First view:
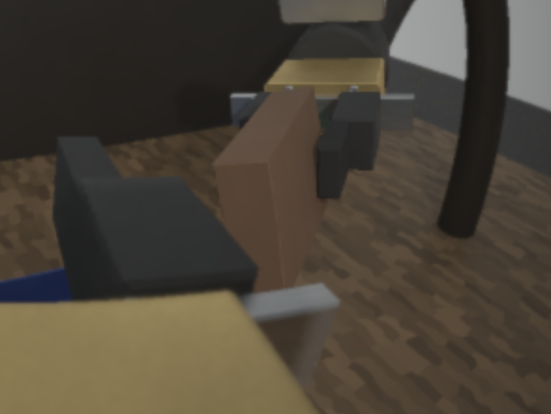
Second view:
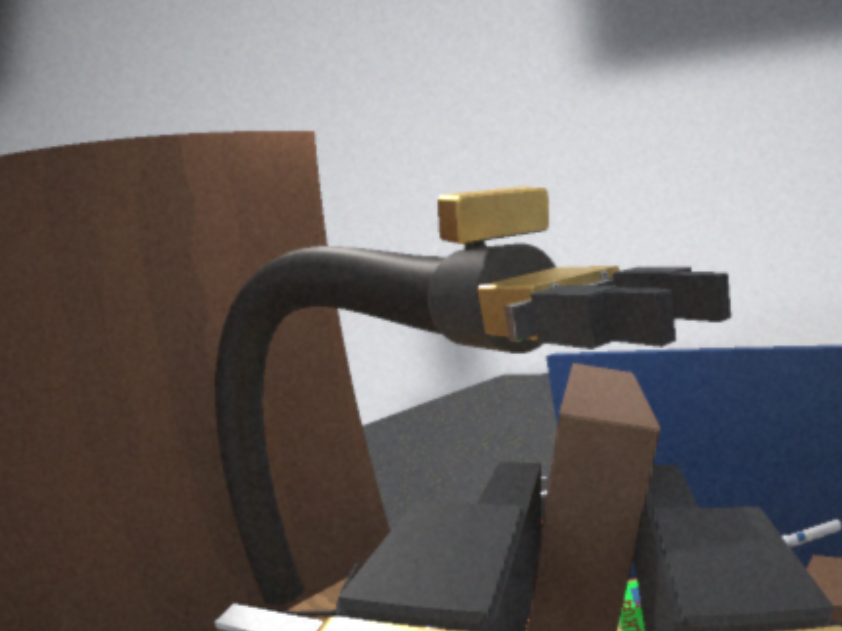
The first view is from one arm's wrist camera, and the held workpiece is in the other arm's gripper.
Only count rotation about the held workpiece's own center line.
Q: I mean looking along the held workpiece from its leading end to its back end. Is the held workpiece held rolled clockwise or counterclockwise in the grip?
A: Counterclockwise
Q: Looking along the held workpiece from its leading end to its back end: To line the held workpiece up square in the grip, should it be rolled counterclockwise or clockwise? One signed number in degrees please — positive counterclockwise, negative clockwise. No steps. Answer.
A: -8
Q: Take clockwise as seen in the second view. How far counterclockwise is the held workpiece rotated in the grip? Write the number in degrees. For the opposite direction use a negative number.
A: -8
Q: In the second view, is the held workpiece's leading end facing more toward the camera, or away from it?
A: Away
